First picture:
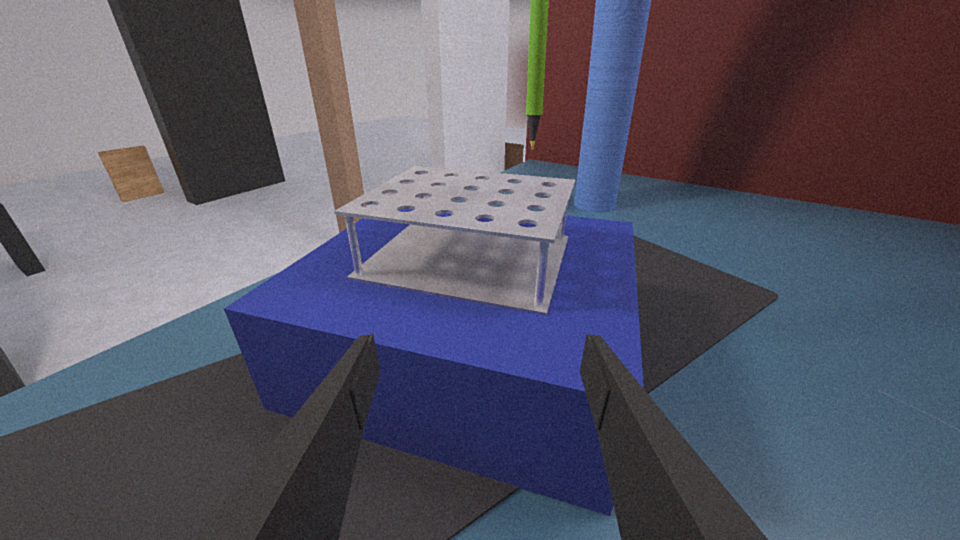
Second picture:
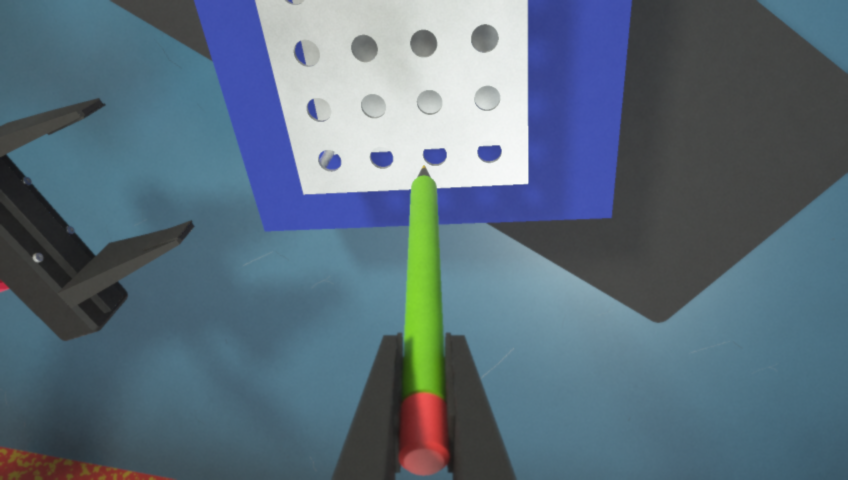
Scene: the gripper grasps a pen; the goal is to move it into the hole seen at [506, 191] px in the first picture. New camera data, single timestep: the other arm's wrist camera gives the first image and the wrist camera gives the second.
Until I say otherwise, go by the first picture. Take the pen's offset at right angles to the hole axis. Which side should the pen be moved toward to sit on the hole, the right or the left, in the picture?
left

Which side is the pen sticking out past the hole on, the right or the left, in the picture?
right

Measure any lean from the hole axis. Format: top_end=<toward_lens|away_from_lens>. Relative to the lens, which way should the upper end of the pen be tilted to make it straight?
top_end=toward_lens

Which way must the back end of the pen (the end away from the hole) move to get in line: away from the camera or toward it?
Toward it

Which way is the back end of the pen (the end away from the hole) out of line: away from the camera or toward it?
Away from the camera

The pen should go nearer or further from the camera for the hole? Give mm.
Further, 4.6 mm.

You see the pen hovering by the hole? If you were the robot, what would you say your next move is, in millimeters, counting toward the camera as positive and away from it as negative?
-4.6 mm
